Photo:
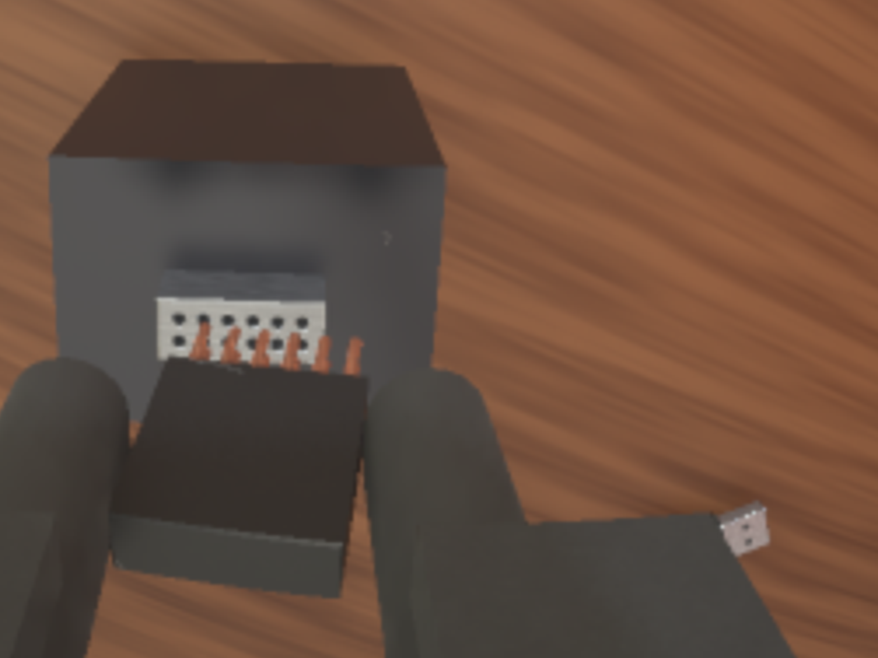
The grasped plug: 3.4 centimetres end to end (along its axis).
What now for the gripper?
Tilt the grasped plug's back end 6.8° right and 10.7° to the near side, pivoting on its tip. Shift the grasped plug 5 mm left and 11 mm to the far side. Then guide it straight in.
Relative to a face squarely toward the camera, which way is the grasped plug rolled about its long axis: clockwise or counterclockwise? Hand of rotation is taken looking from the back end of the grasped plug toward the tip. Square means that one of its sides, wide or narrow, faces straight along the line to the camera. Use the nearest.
counterclockwise
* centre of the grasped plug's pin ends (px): [279, 347]
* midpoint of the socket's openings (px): [240, 333]
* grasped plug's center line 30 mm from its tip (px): [230, 532]
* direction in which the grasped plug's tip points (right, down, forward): [0.15, -0.40, 0.90]
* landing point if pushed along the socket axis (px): [283, 263]
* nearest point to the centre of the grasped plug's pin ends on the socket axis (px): [228, 425]
